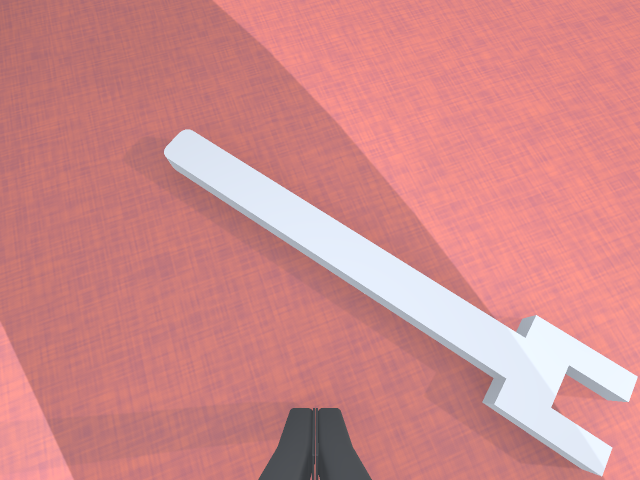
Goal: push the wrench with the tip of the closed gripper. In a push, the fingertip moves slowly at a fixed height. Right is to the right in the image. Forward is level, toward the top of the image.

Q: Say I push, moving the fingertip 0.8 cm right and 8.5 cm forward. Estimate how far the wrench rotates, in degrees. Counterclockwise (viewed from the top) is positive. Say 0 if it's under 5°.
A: -22

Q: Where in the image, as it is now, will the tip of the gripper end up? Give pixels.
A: (337, 181)

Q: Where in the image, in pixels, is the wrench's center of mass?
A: (387, 280)

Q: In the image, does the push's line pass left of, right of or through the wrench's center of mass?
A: Left of it
